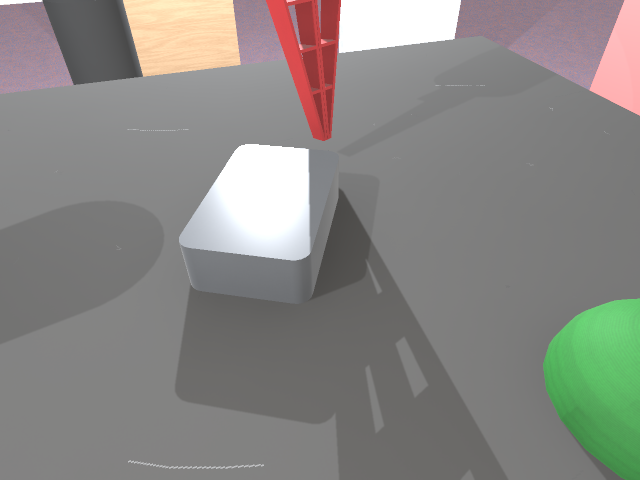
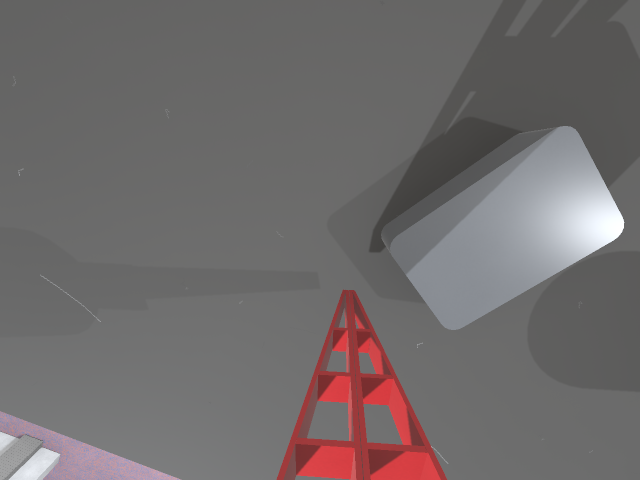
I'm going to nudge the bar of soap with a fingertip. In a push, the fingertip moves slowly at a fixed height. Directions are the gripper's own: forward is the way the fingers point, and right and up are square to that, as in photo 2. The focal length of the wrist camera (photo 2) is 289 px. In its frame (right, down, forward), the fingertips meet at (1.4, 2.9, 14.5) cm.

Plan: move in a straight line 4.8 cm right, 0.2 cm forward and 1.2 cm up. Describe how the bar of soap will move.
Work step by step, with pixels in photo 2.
The push goes from (348, 297) to (449, 279).
In photo 2, it goes mostly right.
The center of mass is at (488, 231). Projected to the push's height, it's at (492, 233).
The push's line passes below the center of mass.
Pushing right, below the center of mass, turns it counterclockwise.
Answer: It slides, and turns counterclockwise by about 10° (seen from above).

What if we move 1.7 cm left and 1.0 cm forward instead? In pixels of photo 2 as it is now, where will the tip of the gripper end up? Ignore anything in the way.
(315, 284)

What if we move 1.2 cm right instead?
(372, 299)
